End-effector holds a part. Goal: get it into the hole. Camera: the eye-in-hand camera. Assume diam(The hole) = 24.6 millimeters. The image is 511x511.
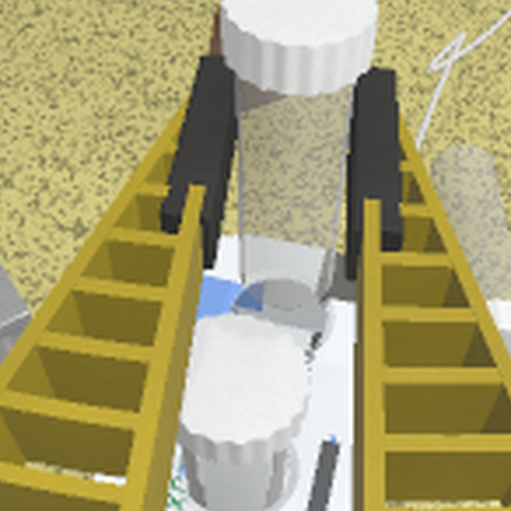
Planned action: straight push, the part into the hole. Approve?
Not yet. Move the part 1.0 mm left. Then push it straight in.
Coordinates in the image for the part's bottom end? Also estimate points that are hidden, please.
(286, 273)
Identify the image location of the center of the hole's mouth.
(278, 313)
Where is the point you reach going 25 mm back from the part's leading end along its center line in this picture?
(289, 205)
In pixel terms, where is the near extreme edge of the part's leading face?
(283, 307)
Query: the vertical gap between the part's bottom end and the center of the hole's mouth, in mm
16.9 mm
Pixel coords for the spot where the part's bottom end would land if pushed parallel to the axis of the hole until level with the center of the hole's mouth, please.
(283, 312)
